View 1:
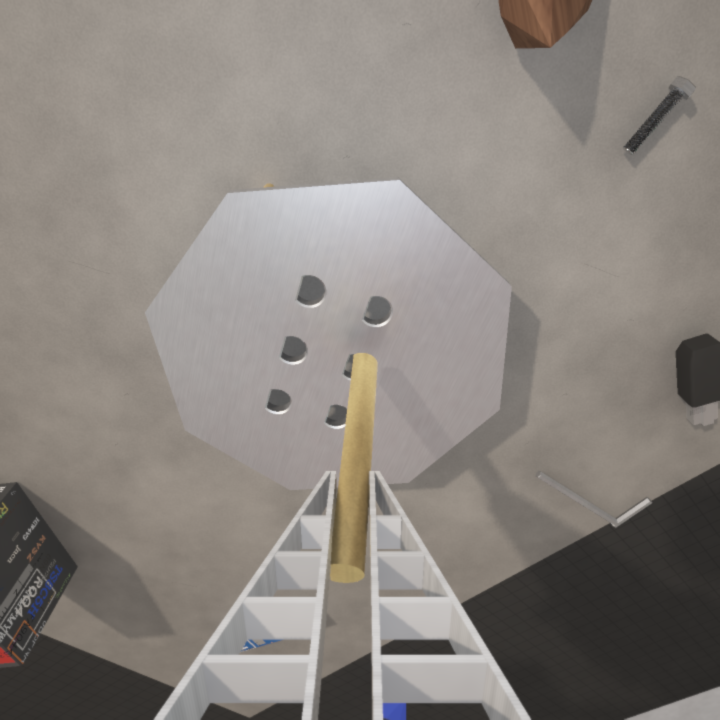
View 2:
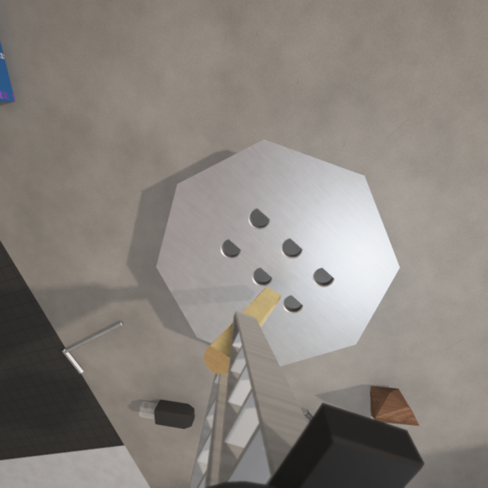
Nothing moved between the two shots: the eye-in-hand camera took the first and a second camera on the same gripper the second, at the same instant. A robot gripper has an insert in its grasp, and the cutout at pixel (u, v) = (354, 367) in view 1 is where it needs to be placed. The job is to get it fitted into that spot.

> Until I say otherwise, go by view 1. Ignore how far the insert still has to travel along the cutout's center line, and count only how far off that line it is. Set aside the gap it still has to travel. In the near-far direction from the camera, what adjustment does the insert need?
Move it farther from the camera.

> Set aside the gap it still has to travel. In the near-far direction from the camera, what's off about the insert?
It's too near the camera.

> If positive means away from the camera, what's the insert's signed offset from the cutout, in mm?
-9 mm

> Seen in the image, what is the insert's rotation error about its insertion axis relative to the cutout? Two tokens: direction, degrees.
anticlockwise 19

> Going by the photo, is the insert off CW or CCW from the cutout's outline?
It's off 19° CCW.

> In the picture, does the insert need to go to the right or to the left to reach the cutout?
It needs to go to the left.

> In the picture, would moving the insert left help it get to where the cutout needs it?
Yes

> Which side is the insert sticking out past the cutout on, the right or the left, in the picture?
right

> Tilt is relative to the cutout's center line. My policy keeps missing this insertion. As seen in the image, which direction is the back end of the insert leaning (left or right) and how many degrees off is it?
Left, 5 degrees

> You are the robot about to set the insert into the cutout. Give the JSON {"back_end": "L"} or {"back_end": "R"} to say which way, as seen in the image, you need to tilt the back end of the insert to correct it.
{"back_end": "R"}

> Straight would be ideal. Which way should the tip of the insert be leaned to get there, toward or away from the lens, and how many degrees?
Away from the lens, 12°

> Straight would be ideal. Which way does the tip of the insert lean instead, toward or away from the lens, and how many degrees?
Toward the lens, 12°

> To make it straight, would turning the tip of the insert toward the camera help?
No
